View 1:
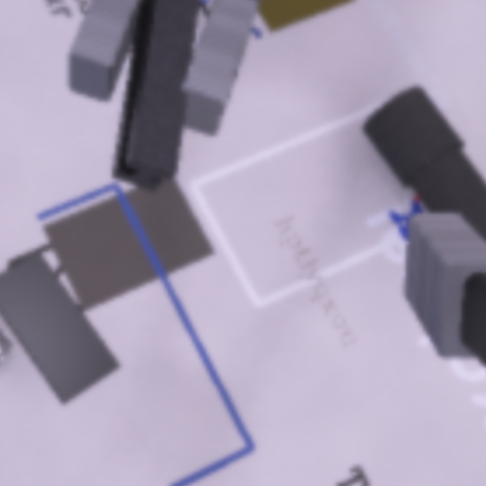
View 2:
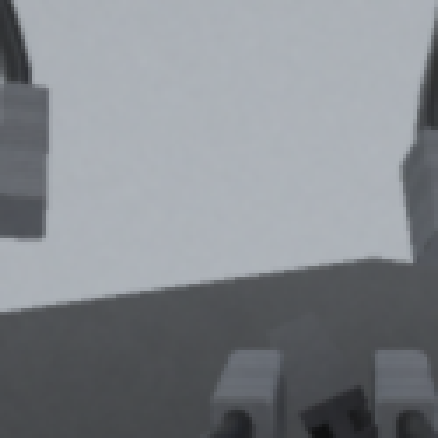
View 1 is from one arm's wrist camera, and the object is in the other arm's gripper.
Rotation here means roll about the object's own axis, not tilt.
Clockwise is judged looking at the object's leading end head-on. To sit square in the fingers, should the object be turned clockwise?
No

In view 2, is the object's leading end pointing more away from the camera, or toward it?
Away
